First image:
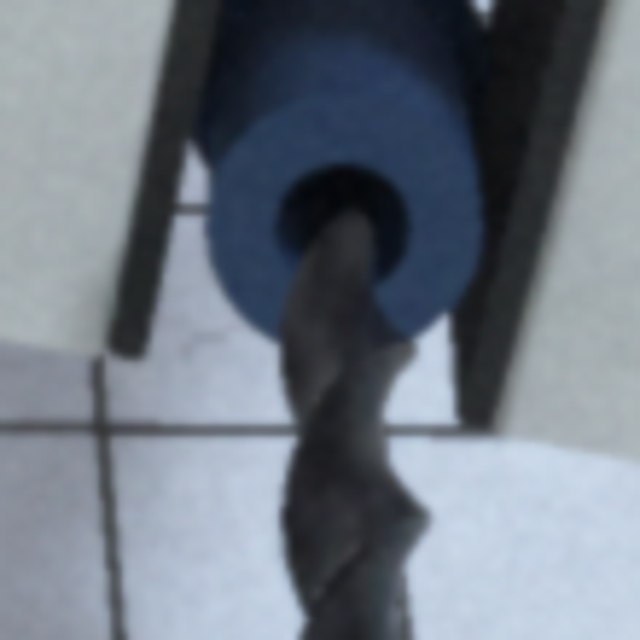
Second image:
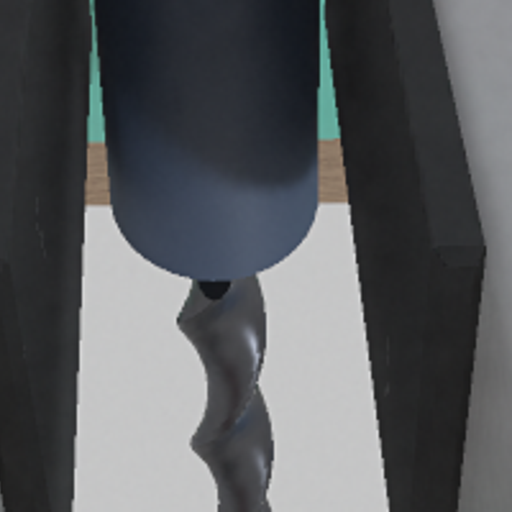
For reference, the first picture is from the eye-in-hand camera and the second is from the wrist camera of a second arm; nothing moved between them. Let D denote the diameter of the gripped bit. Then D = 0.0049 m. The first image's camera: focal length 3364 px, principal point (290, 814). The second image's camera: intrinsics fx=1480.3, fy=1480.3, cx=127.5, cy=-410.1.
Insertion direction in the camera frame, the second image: [-0.05, -0.89, -0.45]
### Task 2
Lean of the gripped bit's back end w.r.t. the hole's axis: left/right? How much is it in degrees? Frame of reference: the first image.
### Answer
0 degrees
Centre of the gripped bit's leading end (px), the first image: (344, 271)
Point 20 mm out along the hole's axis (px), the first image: (352, 423)
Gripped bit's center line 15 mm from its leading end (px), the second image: (228, 413)
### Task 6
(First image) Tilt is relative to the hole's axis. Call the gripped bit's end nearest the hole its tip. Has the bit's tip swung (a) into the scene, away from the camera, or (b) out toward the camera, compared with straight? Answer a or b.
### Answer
b
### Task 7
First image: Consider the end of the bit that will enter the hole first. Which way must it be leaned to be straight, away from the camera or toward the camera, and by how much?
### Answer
Away from the camera, 6°
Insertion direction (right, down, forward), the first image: [0.00, -0.47, 0.88]
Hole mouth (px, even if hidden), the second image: (213, 190)
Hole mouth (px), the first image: (343, 229)
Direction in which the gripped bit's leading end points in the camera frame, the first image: [-0.01, -0.55, 0.83]
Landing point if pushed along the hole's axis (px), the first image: (342, 229)
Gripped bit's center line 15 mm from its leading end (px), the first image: (353, 462)
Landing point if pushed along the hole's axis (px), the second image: (213, 190)
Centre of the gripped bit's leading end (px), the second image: (215, 256)
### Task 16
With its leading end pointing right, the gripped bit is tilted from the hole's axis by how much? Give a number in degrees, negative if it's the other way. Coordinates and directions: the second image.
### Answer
-1
